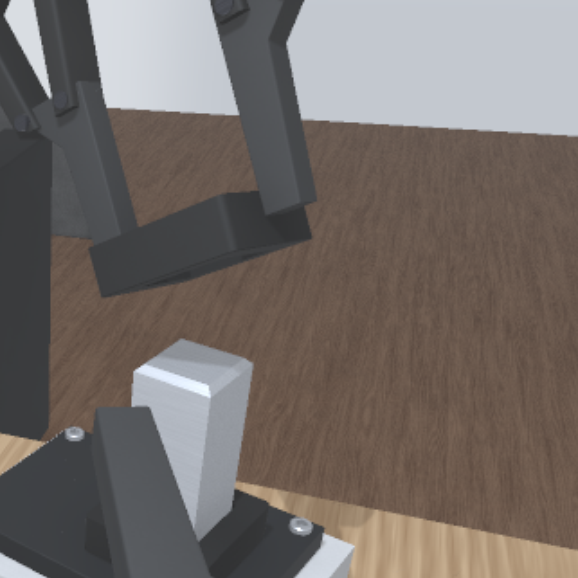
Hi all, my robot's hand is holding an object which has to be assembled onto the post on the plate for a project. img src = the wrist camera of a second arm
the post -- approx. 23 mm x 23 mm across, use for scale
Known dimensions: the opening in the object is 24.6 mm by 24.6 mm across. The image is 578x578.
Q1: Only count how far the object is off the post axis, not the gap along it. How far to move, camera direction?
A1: 2.2 mm toward the camera.
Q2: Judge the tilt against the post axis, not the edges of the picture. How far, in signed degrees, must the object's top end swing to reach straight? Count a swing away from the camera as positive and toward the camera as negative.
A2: -26.1°
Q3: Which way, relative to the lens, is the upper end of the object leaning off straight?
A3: Away from the lens
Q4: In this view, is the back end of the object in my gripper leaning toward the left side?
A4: Yes
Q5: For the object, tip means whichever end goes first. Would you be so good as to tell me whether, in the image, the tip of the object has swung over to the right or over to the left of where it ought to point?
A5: It has swung 20.6° over to the right.
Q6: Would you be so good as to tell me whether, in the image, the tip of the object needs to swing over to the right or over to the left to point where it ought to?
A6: It needs to swing 20.6° over to the left.
